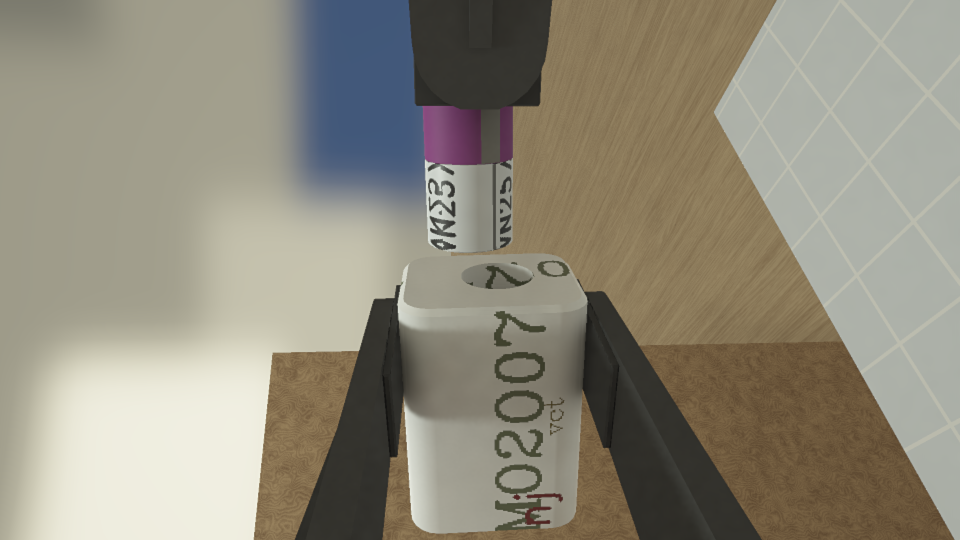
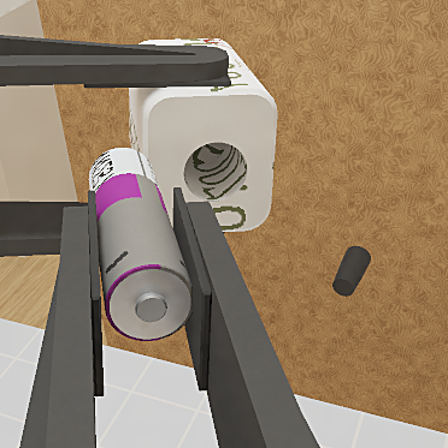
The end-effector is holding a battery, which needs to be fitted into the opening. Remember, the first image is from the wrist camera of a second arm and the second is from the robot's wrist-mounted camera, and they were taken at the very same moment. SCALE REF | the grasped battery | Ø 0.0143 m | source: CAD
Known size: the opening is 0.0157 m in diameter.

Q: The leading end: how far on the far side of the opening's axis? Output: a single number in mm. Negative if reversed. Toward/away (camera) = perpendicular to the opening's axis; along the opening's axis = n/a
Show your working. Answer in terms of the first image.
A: The first image: leading end at [470, 241], opening at [496, 275]
The second image: leading end at [121, 177], opening at [215, 172]
Let g be the gap along the axis, d the offset away from the first image's camera, and s the offset to the right in the first image
s ≈ -5.0 mm
In the first image it looks 5.7 mm out along the axis: 0.93 g + 0.36 d + 0.01 s = 5.7
In the second image it looks -19.2 mm across the axis (right is positive): 0.89 d - 0.45 s = -19.2
Solving: g = 15.5 mm, d = -24.1 mm
So: -24.1

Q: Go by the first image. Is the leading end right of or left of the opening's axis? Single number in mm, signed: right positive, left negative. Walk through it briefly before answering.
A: Leading end at [470, 241], opening at [496, 275]
Gap along the axis ≈ 15.5 mm
Pushed straight in, it lands at [471, 324]
Its miss has a component of 25.2 px left
Scale that way ≈ 5.06 px/mm
Offset = 25.2 / 5.06 = 5.0 mm
So: -5.0
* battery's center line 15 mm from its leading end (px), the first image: [468, 153]
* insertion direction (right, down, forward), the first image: [0.01, 0.94, 0.35]
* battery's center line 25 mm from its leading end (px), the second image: [133, 230]
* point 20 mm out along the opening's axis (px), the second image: [231, 208]
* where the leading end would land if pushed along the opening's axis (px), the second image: [117, 151]

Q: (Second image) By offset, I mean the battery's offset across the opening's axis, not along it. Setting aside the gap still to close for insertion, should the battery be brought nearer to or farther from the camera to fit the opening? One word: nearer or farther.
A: farther

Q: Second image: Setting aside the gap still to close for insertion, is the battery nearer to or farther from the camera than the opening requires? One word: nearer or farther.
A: nearer
